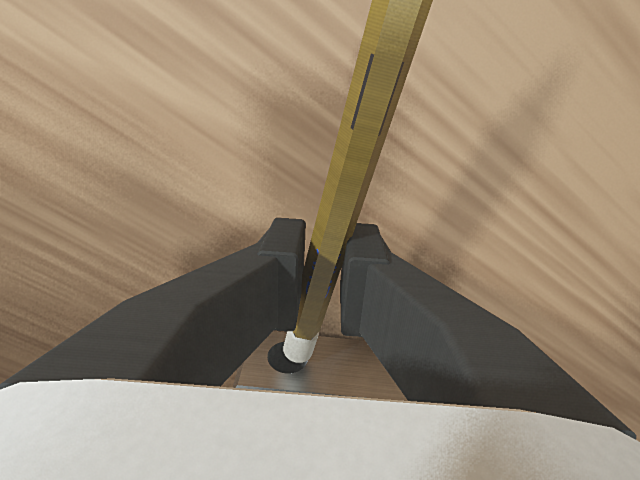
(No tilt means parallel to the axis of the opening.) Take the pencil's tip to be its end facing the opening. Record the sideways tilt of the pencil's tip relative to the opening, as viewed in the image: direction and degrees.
Left, 5.7°
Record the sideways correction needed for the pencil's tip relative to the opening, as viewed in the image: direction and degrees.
Right, 5.7°
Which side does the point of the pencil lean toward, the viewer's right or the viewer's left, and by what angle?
The viewer's left, 5.7°
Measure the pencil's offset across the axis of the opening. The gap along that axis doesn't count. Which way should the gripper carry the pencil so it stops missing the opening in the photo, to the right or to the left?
It should carry it to the left.
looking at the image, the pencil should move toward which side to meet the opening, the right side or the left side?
the left side
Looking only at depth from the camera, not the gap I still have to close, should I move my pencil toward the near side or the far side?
Toward the far side.
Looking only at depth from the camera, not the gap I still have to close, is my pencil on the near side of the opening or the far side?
It's on the near side.
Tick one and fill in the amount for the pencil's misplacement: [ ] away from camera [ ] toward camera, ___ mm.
Toward camera, 0.9 mm
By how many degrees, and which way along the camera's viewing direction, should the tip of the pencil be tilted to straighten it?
7.0° toward the camera
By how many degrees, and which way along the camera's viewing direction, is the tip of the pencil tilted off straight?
7.0° away from the camera
